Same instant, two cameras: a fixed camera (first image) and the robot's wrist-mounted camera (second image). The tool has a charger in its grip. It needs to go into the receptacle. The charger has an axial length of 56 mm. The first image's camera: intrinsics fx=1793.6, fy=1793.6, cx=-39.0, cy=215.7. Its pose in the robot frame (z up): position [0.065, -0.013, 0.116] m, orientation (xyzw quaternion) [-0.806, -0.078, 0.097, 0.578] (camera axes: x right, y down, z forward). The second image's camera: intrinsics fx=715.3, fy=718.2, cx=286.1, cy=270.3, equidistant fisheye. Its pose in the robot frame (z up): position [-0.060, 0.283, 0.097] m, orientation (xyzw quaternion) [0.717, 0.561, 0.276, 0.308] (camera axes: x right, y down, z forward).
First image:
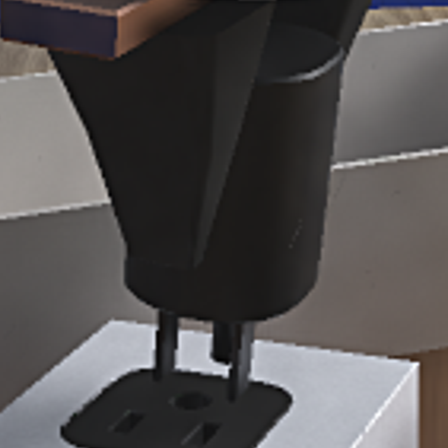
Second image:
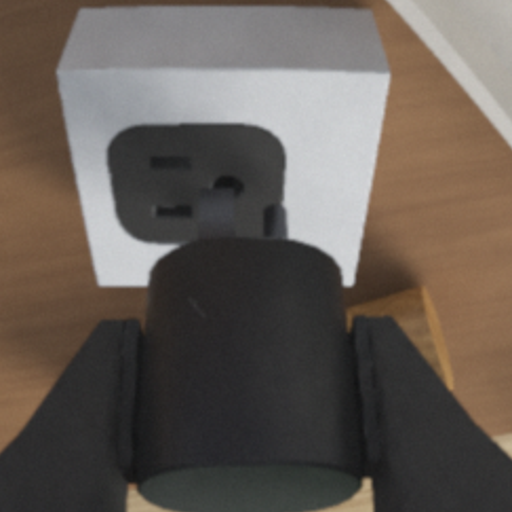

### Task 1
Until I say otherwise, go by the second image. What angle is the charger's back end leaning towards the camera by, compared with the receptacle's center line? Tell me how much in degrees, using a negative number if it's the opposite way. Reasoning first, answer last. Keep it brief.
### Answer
If it were straight, the charger would be seen about 44° from end-on
It's seen about 51° from end-on
Its back end leans 51 - 44 = 7° farther from the camera, so its tip points closer to the camera
=> -7

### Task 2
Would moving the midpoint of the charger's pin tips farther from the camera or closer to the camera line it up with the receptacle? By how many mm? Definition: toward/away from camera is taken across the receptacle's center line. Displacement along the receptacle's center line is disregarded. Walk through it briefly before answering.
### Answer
The second image: tip at (244, 210), receptacle at (197, 188)
The first image: tip at (211, 373), receptacle at (177, 414)
Let g be the gap along the axis, d the offset away from the second image's camera, and s the offset to the right in the second image
s ≈ 9.4 mm
In the second image it looks 3.7 mm out along the axis: 0.67 g + 0.74 d - 0.04 s = 3.7
In the first image it looks 6.7 mm out along the axis: 0.91 g - 0.18 d + 0.38 s = 6.7
Solving: g = 3.8 mm, d = 2.0 mm
=> 2.0 mm closer

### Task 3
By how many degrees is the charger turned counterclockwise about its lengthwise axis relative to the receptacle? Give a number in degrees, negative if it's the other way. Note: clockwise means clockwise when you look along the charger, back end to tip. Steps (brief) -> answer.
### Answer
Across its tip, its midline runs from (202, 211) to (287, 210)
Matched to the receptacle, that would run from (202, 210) to (287, 210)
So it's rolled about 1° counterclockwise
=> 1

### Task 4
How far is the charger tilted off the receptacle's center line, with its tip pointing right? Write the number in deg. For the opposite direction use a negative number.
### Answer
0
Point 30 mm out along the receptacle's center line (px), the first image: (171, 239)
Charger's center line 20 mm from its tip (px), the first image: (222, 260)
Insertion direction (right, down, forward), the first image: [0.07, 0.95, 0.31]
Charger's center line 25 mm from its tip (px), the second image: (246, 323)
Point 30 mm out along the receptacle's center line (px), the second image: (190, 310)
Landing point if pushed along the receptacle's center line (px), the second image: (244, 197)
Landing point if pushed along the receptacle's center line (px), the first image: (212, 394)

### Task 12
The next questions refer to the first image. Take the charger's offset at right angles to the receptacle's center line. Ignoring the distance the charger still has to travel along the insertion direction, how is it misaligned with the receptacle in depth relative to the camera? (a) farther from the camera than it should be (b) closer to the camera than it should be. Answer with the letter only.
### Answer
a

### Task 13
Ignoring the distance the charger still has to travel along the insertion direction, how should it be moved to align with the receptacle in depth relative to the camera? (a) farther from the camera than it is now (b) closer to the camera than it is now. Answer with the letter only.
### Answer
b
